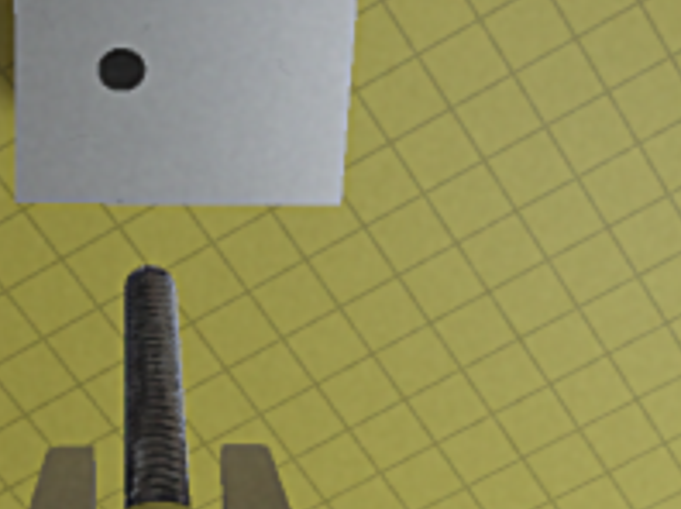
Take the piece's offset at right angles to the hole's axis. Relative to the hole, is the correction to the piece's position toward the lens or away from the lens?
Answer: Toward the lens
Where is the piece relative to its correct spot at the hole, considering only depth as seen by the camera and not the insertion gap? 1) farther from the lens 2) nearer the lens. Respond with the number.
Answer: 1
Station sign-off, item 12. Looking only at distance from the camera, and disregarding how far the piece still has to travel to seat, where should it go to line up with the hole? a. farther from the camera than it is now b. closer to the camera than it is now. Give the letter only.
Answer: b
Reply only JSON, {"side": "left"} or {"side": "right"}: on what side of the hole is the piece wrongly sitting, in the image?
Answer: {"side": "right"}
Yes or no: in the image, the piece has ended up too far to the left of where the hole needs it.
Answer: No
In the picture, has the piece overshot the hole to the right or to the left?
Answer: It has overshot to the right.
